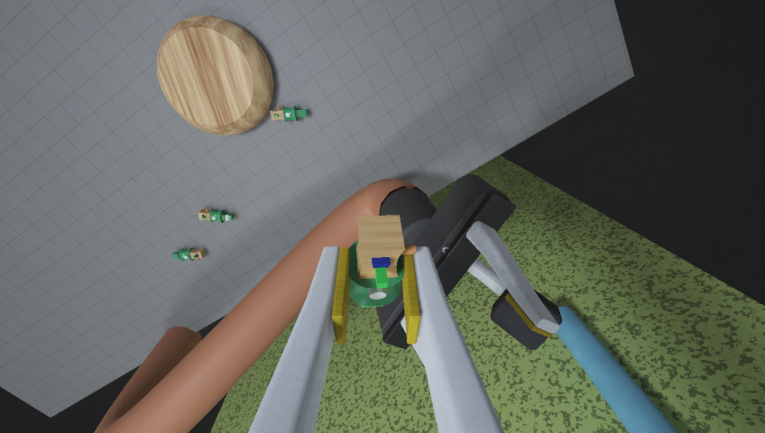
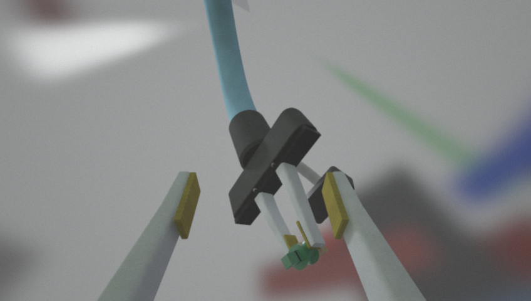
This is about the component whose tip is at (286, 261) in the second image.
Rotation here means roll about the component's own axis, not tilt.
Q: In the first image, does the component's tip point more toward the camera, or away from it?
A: Away
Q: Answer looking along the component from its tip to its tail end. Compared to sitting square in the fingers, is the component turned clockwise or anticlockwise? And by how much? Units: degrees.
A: 5° clockwise
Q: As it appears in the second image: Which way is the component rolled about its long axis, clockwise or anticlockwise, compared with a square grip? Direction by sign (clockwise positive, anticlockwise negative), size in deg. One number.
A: +5
